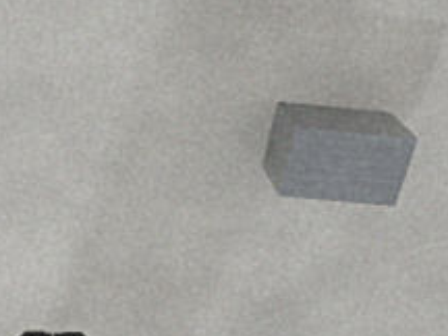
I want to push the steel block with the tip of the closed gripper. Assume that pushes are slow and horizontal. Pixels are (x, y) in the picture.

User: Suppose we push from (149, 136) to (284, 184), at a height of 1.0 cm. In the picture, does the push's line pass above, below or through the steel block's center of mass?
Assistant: Below it

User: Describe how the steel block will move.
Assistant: It slides, and turns counterclockwise by about 20° (seen from above).
